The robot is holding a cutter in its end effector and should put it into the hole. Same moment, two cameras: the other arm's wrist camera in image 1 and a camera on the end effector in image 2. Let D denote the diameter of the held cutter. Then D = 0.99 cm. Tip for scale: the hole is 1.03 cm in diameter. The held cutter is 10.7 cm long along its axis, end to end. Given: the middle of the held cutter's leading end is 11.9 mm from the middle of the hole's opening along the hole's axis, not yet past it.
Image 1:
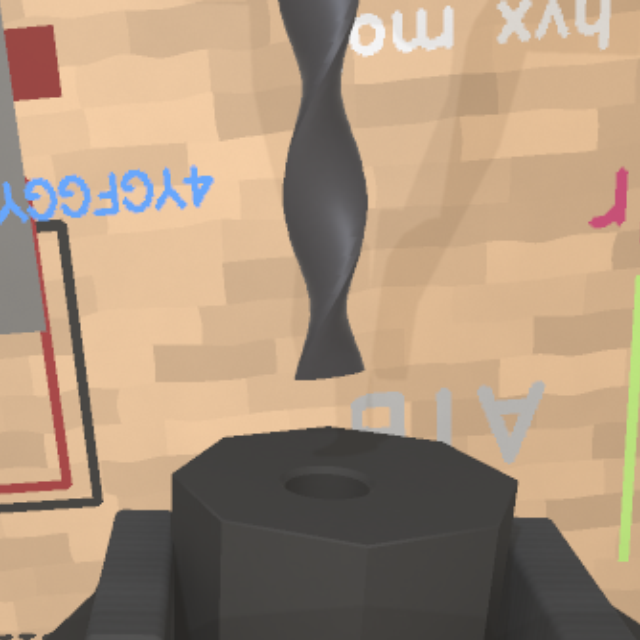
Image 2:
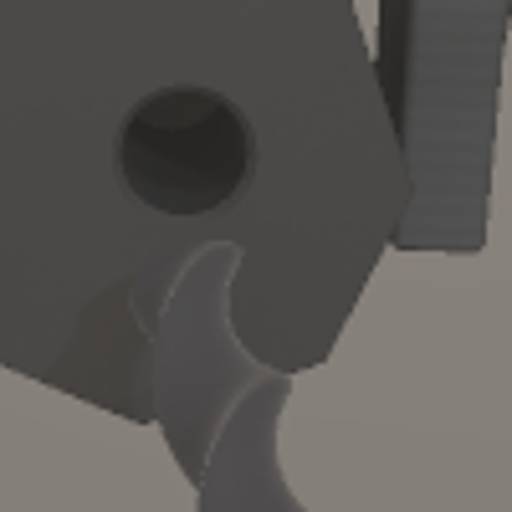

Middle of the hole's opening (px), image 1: (327, 481)
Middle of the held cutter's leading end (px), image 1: (330, 374)
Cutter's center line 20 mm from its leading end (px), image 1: (325, 204)
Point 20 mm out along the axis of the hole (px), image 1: (337, 317)
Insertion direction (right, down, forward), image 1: [-0.02, 0.93, 0.38]
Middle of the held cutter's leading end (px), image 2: (184, 274)
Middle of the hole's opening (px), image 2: (184, 156)
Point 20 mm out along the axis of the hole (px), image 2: (195, 231)
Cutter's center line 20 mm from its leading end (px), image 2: (218, 380)
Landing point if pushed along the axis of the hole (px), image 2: (178, 228)
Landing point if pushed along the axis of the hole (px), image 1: (324, 465)
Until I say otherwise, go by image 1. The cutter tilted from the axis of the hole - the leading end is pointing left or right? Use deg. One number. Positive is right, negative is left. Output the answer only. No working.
5
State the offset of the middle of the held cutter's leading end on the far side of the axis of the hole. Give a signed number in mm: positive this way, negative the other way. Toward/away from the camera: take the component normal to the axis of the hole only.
6
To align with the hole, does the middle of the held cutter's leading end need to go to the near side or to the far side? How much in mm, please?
6 mm to the near side
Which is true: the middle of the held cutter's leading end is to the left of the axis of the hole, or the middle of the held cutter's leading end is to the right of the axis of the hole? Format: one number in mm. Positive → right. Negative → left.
0
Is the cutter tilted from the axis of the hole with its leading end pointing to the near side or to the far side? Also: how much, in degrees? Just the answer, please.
3° to the near side
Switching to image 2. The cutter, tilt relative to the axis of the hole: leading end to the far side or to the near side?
Near side
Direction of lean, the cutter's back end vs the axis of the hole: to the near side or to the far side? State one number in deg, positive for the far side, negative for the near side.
4
